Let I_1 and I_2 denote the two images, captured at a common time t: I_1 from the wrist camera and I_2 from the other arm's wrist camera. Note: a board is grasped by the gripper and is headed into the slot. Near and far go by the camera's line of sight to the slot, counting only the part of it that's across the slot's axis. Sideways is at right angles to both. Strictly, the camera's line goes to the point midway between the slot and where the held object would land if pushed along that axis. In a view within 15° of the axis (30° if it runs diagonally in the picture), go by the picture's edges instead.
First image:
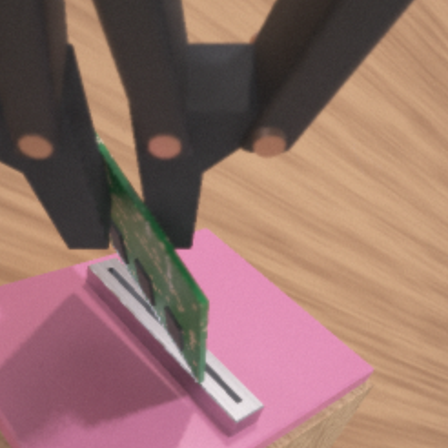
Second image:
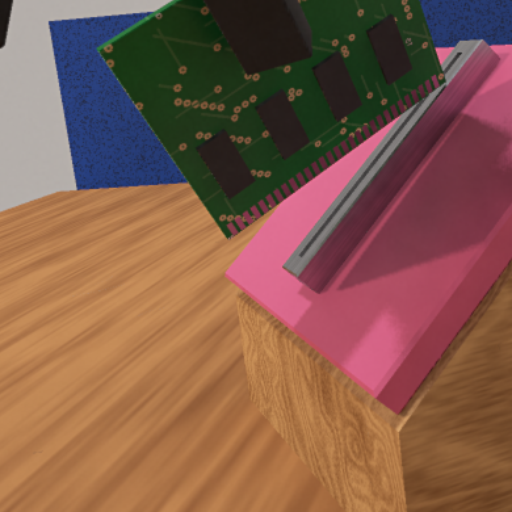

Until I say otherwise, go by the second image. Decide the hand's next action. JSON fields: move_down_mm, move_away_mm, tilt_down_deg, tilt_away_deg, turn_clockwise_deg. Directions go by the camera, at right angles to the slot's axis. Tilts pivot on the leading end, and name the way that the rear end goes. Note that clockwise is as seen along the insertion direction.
{"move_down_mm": -7.3, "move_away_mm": 5.8, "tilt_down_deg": 17, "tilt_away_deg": 24, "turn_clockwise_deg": -6}

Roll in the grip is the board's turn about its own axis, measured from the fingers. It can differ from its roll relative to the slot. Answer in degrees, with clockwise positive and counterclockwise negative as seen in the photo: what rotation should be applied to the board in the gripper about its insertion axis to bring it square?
+31°

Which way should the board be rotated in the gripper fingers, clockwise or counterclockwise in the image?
Clockwise
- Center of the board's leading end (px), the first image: (144, 292)
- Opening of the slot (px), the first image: (169, 329)
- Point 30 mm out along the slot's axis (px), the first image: (191, 242)
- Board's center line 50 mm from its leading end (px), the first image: (121, 181)
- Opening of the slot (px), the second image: (382, 151)
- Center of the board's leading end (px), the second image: (340, 156)
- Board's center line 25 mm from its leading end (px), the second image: (299, 71)
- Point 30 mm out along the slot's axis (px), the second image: (287, 63)
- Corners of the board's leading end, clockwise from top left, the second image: (229, 234), (439, 82), (443, 84), (232, 238)
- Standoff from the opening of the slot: 8.7 mm
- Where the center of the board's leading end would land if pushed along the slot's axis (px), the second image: (367, 181)
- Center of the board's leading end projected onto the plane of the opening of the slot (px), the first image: (140, 315)
